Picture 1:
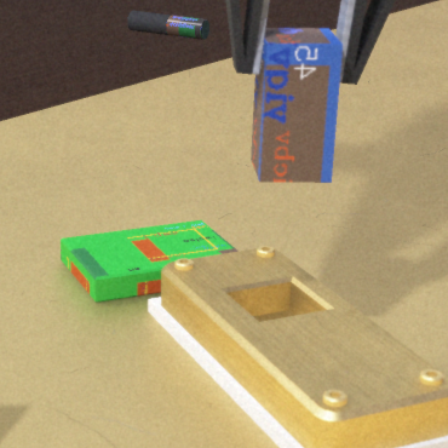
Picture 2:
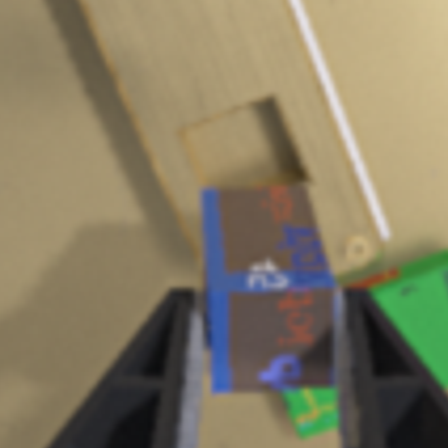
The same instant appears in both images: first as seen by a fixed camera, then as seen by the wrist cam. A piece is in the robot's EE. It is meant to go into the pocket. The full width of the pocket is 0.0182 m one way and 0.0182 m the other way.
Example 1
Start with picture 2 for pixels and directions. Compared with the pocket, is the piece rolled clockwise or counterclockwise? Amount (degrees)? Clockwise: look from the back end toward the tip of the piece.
21° clockwise
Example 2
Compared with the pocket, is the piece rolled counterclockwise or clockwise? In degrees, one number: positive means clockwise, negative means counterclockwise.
21
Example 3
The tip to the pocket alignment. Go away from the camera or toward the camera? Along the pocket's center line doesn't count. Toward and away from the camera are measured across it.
away
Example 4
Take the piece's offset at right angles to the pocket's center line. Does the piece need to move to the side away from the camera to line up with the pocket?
Yes
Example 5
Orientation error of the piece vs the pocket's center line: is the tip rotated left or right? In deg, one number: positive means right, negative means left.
0
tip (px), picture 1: [290, 171]
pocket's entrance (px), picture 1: [276, 298]
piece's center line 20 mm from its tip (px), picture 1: [295, 84]
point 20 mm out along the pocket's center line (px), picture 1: [281, 220]
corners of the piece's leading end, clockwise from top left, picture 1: [250, 160], [318, 160], [331, 182], [259, 182]
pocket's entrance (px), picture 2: [244, 159]
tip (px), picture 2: [253, 233]
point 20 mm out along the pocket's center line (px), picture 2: [253, 207]
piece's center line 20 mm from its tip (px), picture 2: [265, 299]
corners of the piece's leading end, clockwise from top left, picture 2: [200, 188], [306, 184], [305, 275], [202, 280]
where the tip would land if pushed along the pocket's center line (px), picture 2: [239, 150]
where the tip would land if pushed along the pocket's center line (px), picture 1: [281, 301]
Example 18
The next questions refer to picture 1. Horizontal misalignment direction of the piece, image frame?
right
